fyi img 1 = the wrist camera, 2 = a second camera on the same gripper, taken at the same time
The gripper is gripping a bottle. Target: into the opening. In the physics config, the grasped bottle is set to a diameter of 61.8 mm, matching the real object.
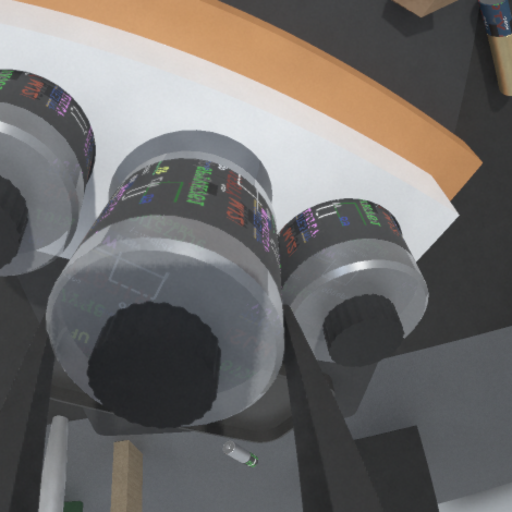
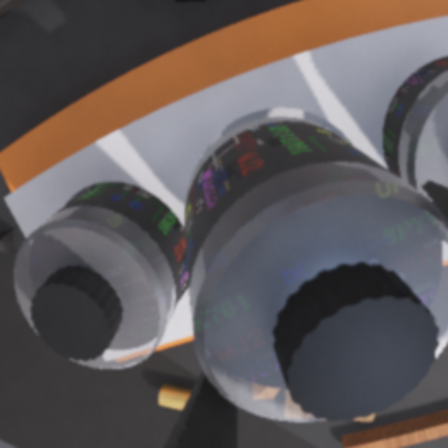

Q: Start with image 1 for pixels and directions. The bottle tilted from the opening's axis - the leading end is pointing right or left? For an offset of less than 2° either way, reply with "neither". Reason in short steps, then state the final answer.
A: Leading end at (192, 229)
50 mm back along its center line: (170, 309)
If it were straight, that would be at (199, 337)
The difference has a component of 26.3 px left
At about 3.49 px/mm, that's 26.3 / 3.49 = 7.5 mm
Its rear end leans asin(7.5 / 50) = 9° that way, so its leading end points right
So: Right
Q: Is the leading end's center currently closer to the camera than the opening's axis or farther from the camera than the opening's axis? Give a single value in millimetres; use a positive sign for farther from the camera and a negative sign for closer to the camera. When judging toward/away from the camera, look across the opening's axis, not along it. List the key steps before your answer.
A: Image 1: leading end at (192, 229), opening at (190, 203)
Image 2: leading end at (276, 206), opening at (280, 194)
Let g be the gap along the axis, d the offset away from image 1's camera, and s the offset to the right in image 1
s ≈ -0.3 mm
In image 1 it looks 9.8 mm out along the axis: 0.58 g + 0.81 d = 9.8
In image 2 it looks 4.1 mm out along the axis: 0.32 g - 0.52 d + 0.8 s = 4.1
Solving: g = 15.4 mm, d = 1.1 mm
So: 1.1
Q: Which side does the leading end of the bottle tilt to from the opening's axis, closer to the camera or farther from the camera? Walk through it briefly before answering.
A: If it were straight, the bottle would be seen about 39° from end-on
It's seen about 27° from end-on
Its rear end leans 39 - 27 = 12° closer to the camera, so its leading end points farther from the camera
So: Farther
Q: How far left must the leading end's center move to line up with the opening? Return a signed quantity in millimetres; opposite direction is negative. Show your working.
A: Leading end at (192, 229), opening at (190, 203)
Gap along the axis ≈ 15.4 mm
Pushed straight in, it lands at (190, 205)
Its miss has a component of 0.8 px left
Scale that way ≈ 2.56 px/mm
Offset = 0.8 / 2.56 = 0.3 mm
So: -0.3
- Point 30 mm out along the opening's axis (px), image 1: (194, 254)
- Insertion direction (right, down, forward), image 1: [0.00, -0.77, 0.63]
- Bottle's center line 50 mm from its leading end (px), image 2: (320, 282)
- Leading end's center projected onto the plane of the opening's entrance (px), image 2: (279, 192)
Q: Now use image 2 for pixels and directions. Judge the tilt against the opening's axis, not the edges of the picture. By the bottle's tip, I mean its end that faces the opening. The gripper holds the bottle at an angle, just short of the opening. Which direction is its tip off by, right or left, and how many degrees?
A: Left, 16 degrees
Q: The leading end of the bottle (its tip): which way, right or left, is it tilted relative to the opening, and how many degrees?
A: Left, 16°
